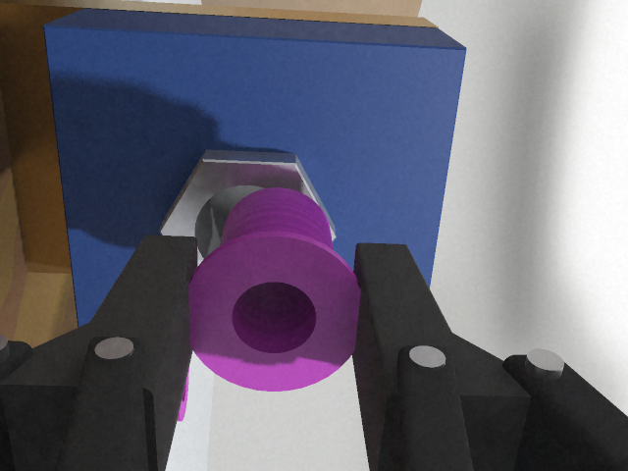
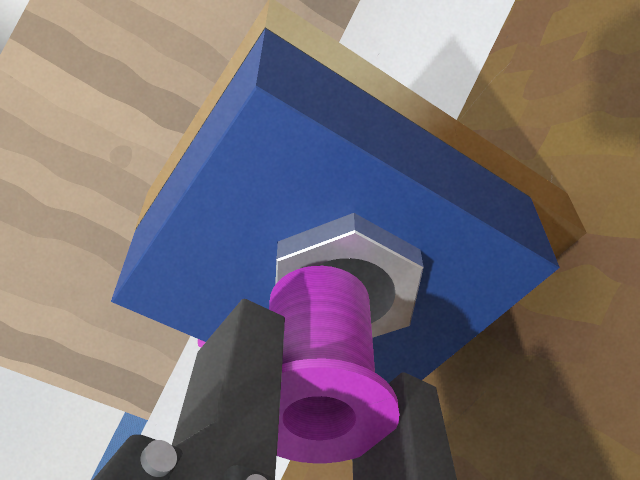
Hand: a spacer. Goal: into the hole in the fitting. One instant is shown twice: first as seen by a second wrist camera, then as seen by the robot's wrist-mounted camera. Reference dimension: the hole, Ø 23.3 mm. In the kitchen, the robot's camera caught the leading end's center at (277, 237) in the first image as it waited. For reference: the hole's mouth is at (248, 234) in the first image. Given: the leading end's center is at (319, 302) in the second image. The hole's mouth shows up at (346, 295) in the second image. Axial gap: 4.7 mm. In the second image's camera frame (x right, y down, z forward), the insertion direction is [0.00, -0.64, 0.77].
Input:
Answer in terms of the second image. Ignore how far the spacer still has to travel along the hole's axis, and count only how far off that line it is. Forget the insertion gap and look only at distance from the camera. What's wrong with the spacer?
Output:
Too close to the camera.
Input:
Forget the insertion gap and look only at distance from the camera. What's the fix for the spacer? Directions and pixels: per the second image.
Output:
Move it away from the camera.
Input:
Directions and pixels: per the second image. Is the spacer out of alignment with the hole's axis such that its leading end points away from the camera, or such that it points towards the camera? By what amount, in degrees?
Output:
0°
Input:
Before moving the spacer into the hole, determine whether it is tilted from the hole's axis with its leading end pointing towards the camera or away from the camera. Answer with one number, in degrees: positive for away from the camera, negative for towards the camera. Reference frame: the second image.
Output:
0
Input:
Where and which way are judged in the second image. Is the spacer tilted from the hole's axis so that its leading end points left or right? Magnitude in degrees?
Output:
0°
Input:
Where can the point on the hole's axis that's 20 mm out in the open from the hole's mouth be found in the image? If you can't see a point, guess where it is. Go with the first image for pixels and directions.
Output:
(242, 279)
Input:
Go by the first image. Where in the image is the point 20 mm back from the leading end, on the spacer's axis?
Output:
(275, 284)
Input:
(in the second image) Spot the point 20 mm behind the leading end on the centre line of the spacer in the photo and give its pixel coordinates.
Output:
(319, 371)
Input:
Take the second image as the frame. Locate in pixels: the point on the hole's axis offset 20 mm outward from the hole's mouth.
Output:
(348, 360)
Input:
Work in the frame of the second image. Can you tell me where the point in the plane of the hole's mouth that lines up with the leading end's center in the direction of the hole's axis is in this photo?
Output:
(319, 288)
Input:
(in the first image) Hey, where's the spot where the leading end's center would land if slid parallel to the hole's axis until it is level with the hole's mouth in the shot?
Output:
(277, 228)
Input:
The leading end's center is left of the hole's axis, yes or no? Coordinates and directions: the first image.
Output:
No
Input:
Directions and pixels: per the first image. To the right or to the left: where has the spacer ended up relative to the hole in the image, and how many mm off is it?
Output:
To the right, 6.3 mm
